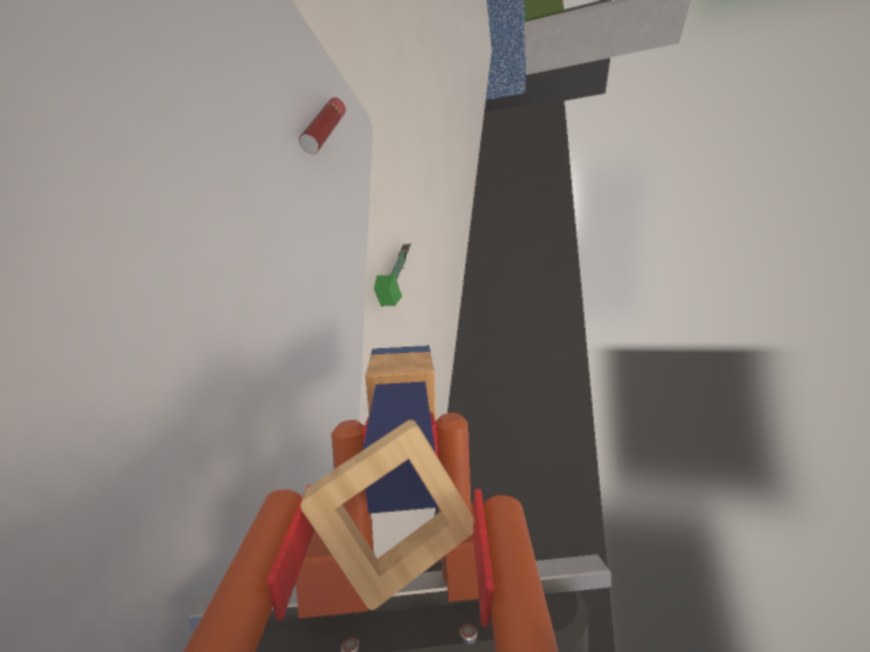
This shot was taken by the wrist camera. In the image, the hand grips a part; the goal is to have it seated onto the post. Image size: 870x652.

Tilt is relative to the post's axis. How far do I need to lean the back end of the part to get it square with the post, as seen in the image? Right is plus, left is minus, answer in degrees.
-8°
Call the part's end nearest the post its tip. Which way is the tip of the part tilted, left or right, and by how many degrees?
Left, 8 degrees
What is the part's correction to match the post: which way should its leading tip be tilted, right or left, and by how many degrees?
Right, 8 degrees
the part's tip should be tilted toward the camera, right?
yes
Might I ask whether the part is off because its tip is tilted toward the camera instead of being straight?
No
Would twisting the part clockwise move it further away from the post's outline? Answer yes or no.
No
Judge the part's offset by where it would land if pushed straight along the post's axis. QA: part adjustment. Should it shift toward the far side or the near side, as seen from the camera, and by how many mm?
Near side, 1.6 mm
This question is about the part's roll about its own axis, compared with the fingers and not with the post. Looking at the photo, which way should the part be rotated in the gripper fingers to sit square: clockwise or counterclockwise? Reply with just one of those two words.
clockwise
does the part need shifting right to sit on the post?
yes
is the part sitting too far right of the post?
no
